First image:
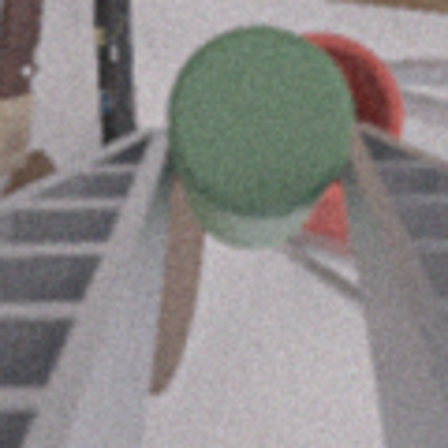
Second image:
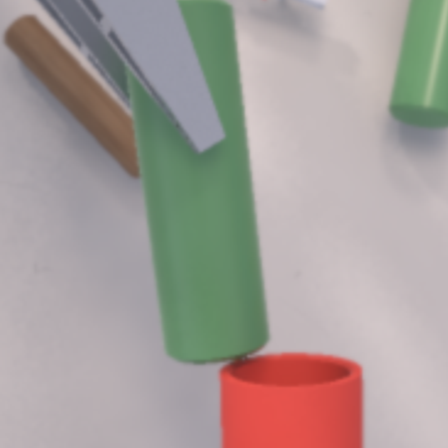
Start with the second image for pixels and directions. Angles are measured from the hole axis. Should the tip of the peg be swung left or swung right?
It should be swung left.
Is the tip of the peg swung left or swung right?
It's swung right.
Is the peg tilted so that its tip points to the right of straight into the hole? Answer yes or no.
yes
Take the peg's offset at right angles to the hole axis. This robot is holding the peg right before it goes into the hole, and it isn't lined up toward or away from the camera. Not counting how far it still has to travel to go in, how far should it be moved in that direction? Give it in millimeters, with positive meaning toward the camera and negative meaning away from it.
+7.9 mm
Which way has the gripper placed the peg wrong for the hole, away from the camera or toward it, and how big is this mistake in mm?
Away from the camera, 7.9 mm.
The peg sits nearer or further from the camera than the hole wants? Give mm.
Further, 7.9 mm.
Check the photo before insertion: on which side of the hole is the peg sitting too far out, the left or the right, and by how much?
The left, 13.6 mm
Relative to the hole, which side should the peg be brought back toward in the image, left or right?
Right
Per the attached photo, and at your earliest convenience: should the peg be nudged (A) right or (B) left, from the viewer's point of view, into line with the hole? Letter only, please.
A
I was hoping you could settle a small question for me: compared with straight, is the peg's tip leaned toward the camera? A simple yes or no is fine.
No
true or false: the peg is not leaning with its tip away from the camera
false
